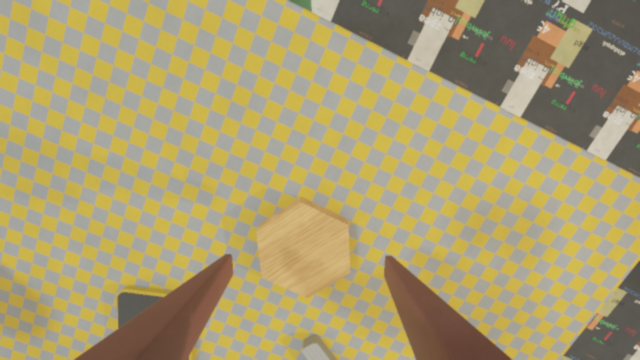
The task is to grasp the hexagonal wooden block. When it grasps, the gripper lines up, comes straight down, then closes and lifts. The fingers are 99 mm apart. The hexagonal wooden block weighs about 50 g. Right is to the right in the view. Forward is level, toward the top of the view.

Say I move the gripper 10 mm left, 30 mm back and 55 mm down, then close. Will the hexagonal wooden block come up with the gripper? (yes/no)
yes

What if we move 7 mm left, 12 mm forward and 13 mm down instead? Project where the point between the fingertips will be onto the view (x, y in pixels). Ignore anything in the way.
(299, 238)

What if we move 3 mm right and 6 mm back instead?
(313, 273)
